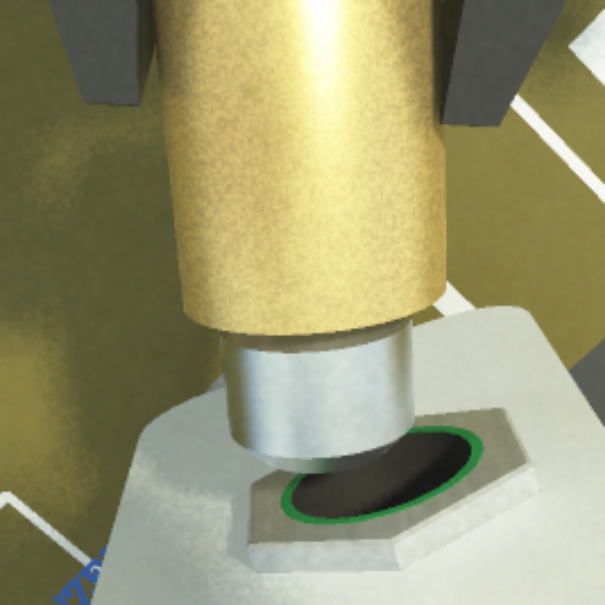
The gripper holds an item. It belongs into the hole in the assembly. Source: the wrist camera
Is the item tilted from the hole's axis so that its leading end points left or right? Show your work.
Leading end at [322, 447]
30 mm back along its center line: [301, 95]
If it were straight, that would be at [212, 114]
The difference has a component of 90.4 px right
At about 12.77 px/mm, that's 90.4 / 12.77 = 7.1 mm
Its rear end leans asin(7.1 / 30) = 14° that way, so its leading end points left
=> left

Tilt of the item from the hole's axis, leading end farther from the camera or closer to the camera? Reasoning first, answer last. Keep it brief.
If it were straight, the item would be seen about 70° from end-on
It's seen about 68° from end-on
Its rear end leans 70 - 68 = 2° closer to the camera, so its leading end points farther from the camera
=> farther

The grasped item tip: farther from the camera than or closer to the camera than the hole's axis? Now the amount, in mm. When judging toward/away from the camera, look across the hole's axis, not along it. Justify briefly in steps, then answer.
Leading end at [322, 447], hole at [379, 473]
Gap along the axis ≈ 4.9 mm
Pushed straight in, it lands at [338, 495]
Its miss has a component of 8.6 px closer to the camera
Scale that way ≈ 4.19 px/mm
Offset = 8.6 / 4.19 = 2.1 mm
=> closer, 2.1 mm

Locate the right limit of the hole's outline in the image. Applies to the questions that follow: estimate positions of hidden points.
[469, 444]

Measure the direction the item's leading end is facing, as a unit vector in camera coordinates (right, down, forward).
[0.11, 0.89, 0.44]

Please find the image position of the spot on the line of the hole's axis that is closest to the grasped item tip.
[364, 425]

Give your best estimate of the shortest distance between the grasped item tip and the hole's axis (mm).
4.6 mm
